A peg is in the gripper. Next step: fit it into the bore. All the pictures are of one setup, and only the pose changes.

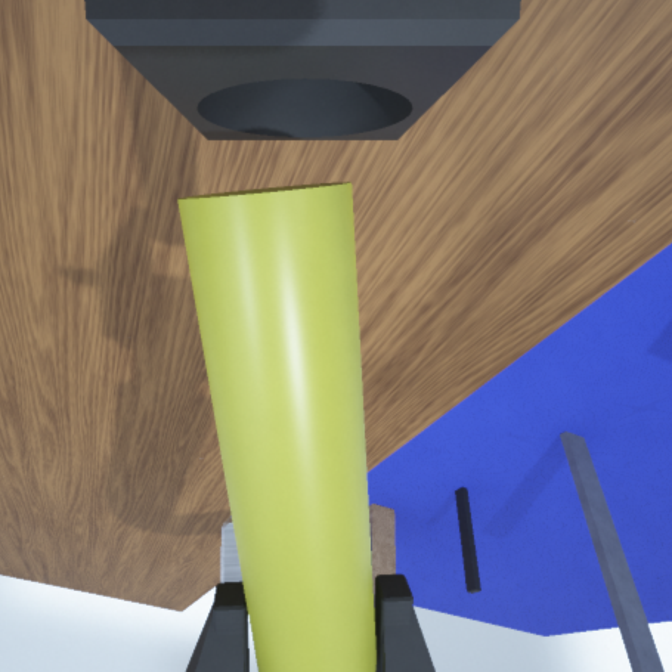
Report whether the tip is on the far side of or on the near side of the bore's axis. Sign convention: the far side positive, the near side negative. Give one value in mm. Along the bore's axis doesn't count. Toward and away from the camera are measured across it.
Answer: +1.3
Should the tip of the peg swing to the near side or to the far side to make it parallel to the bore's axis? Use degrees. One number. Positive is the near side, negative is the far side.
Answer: -7
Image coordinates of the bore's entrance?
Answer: (304, 114)

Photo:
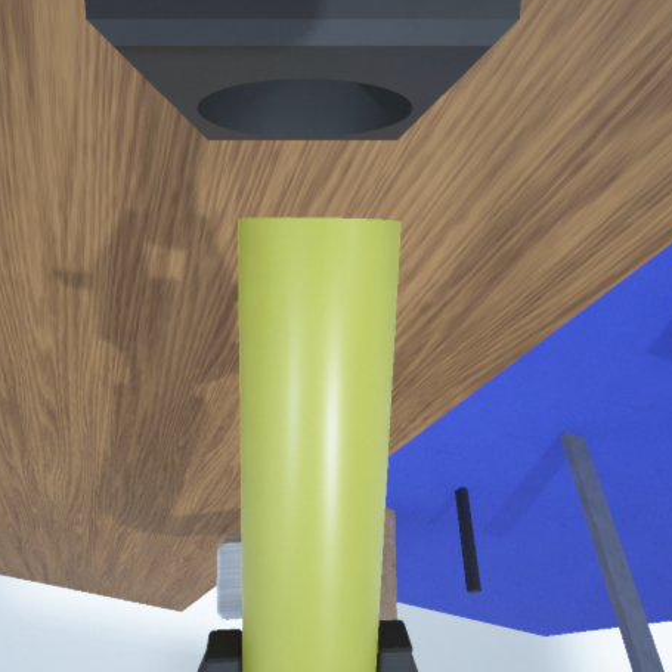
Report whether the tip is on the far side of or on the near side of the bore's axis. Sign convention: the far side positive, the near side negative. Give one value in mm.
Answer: +5.2
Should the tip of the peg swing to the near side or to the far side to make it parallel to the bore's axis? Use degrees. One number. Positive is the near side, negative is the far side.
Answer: 0
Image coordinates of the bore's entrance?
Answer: (304, 114)

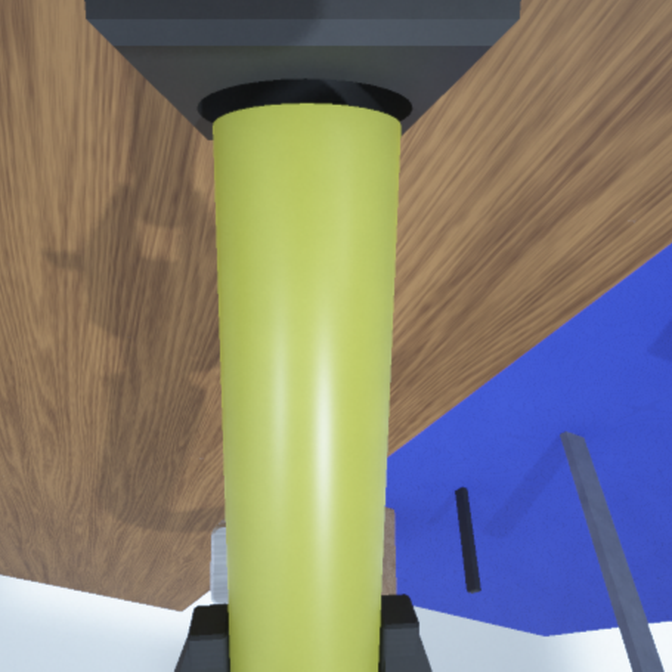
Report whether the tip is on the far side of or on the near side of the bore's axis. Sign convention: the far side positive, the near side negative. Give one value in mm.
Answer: -2.0
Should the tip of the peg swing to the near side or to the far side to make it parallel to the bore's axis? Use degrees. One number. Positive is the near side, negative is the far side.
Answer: 0
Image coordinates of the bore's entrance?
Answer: (304, 114)

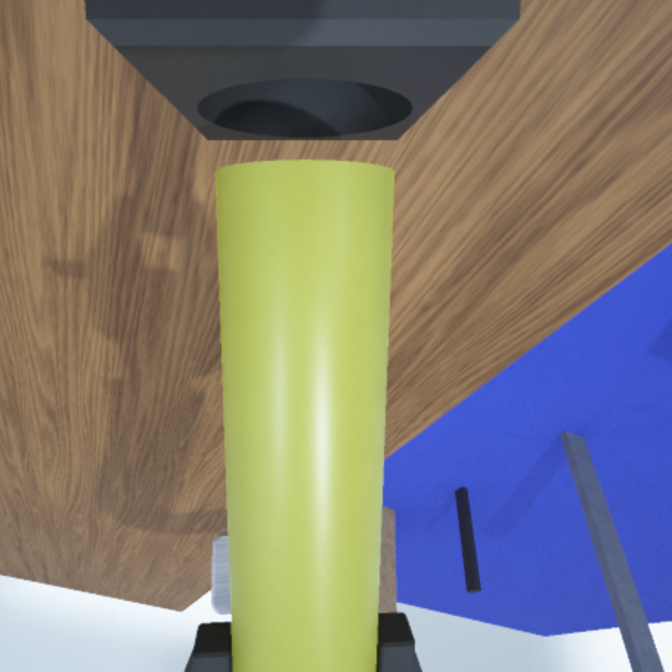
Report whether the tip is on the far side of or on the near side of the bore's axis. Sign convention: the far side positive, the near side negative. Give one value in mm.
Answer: 0.0
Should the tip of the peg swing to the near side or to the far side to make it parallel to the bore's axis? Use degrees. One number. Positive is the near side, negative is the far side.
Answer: 0
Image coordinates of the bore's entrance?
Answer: (304, 114)

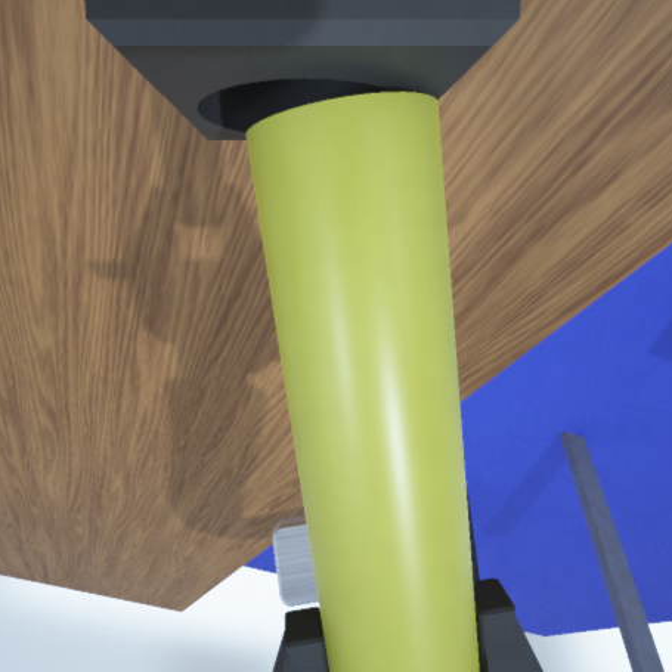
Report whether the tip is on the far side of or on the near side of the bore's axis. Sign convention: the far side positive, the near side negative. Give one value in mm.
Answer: -3.2
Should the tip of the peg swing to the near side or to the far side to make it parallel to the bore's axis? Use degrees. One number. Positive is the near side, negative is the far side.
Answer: -1
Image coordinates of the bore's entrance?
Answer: (304, 114)

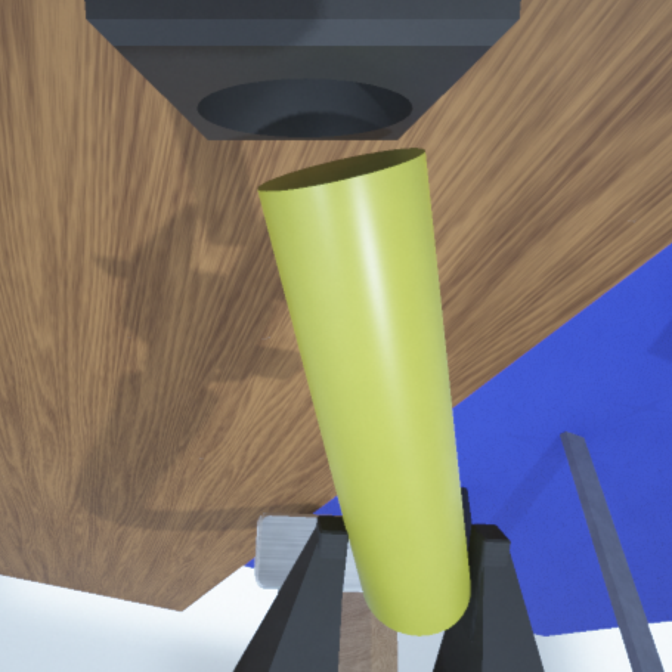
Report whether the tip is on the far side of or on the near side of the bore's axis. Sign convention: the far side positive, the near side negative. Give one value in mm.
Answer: +3.5
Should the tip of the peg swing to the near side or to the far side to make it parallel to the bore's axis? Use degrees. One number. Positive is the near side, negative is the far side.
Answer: -14
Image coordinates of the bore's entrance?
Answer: (304, 114)

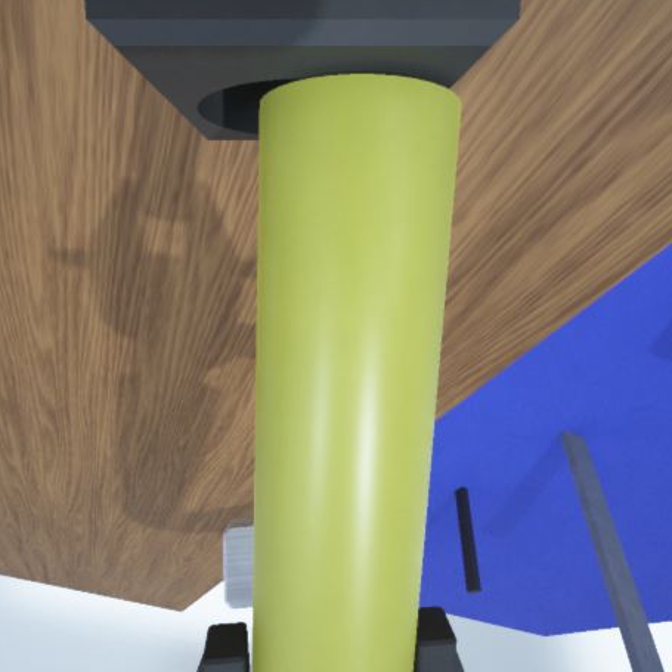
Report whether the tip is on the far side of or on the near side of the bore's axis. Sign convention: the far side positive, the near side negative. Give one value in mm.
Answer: -5.1
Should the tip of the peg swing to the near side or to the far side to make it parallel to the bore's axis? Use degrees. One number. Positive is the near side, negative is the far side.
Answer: +1
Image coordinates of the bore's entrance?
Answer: (304, 114)

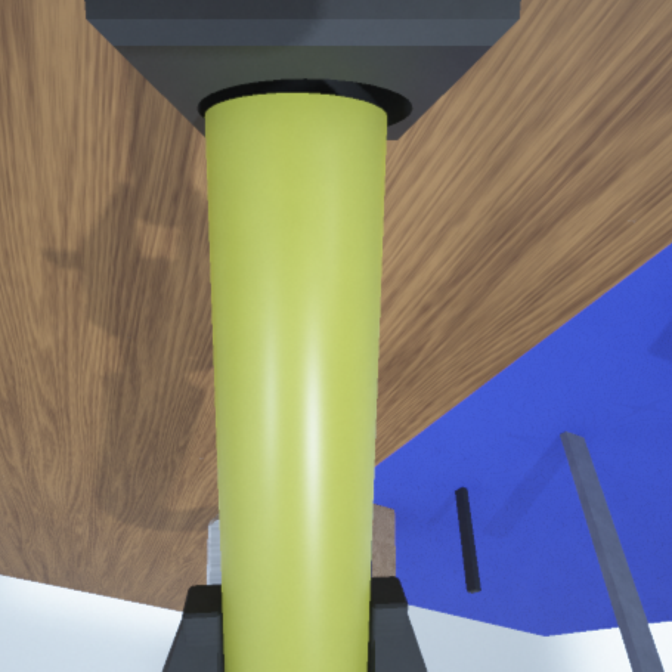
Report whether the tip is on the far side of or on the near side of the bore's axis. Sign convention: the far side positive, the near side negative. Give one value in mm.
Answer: +0.4
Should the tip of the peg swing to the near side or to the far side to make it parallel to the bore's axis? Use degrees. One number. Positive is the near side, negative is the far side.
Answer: 0
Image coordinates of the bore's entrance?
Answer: (304, 114)
